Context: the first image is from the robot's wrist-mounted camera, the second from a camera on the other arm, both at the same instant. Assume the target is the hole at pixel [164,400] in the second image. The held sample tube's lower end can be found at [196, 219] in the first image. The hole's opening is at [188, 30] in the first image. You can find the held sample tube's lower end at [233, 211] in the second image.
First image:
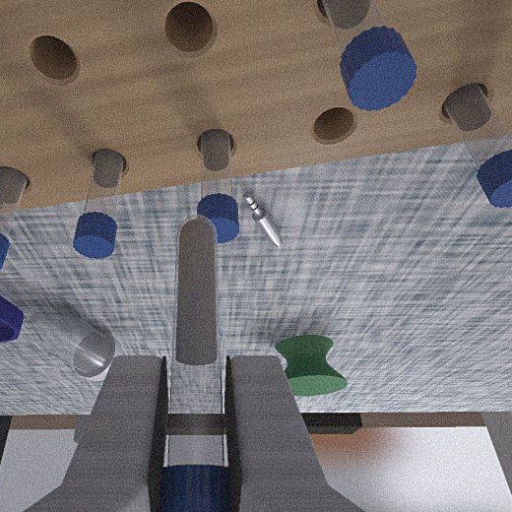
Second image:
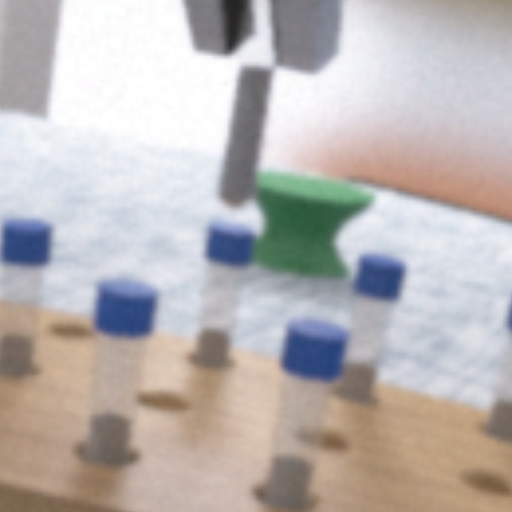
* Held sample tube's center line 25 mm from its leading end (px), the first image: [196, 329]
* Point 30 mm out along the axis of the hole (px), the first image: [186, 117]
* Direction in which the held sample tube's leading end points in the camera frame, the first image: [0.00, -0.84, 0.55]
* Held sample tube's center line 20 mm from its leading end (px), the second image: [248, 116]
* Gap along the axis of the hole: 36.4 mm
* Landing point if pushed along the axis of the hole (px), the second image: [206, 376]
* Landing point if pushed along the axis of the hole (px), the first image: [197, 111]
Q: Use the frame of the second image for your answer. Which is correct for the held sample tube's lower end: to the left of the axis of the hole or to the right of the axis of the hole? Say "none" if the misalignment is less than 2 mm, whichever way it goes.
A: Right
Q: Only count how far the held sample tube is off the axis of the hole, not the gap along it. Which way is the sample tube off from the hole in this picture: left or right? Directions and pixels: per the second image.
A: right
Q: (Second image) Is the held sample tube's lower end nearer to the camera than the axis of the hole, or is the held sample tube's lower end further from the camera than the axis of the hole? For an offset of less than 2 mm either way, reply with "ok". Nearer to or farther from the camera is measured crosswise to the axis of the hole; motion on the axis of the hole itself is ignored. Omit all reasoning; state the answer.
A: Further
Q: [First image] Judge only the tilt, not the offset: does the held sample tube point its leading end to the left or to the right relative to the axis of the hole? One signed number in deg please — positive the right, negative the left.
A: 0
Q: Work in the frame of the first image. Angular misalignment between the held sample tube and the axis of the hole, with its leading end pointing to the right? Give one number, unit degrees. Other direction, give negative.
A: 0
